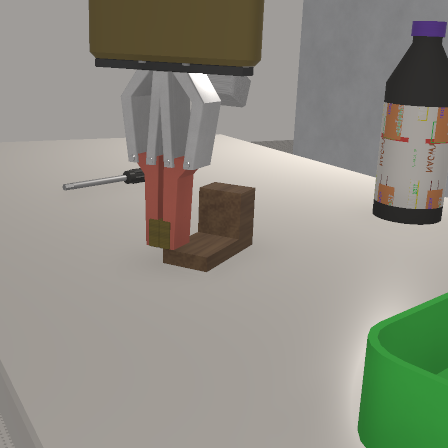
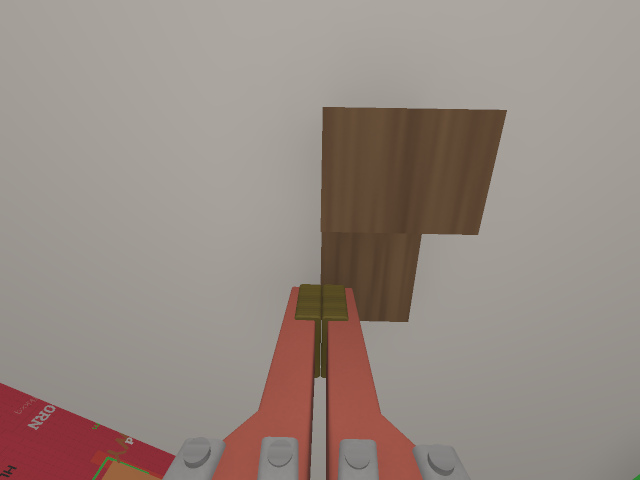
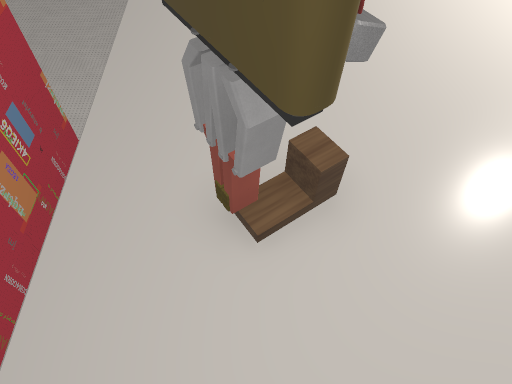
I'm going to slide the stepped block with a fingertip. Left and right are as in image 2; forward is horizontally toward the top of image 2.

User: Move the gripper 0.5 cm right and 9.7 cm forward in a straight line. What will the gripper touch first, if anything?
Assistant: The stepped block
